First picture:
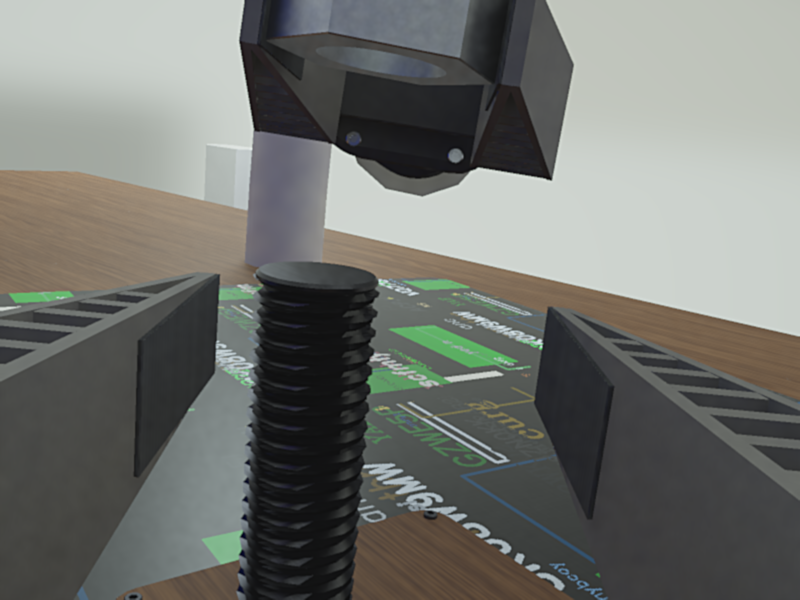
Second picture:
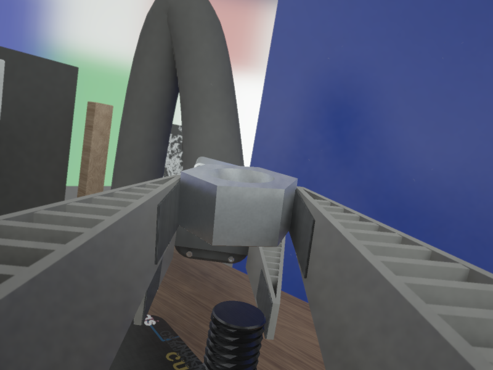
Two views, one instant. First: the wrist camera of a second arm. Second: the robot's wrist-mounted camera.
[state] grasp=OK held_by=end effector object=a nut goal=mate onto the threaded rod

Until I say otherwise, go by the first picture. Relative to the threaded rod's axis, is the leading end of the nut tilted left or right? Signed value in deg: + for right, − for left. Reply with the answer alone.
-5

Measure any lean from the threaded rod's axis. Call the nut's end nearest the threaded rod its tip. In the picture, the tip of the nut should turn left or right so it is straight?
right

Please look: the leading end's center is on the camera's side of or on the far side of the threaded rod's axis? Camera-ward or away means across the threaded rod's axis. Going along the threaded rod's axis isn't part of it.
Far side

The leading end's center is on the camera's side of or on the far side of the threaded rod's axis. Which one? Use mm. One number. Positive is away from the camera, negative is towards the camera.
8.6

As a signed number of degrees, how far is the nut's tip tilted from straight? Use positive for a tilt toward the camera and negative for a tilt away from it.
+5°
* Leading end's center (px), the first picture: [381, 62]
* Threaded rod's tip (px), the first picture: [318, 272]
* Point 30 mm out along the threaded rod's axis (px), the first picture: [329, 108]
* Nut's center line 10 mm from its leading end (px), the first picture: [390, 8]
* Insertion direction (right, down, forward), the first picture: [-0.09, 0.97, 0.21]
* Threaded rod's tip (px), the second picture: [239, 312]
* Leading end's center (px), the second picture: [236, 226]
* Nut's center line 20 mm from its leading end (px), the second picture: [241, 176]
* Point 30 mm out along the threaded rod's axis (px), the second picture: [251, 245]
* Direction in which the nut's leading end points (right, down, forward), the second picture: [-0.10, 0.97, 0.22]
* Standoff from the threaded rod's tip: 39.3 mm
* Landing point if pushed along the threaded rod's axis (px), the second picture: [220, 321]
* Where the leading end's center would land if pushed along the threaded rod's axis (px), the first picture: [364, 267]

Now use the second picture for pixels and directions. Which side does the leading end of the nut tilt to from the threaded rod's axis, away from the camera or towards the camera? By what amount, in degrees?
Away, 6 degrees

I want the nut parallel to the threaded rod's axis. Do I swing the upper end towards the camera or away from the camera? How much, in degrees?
Away, 6 degrees
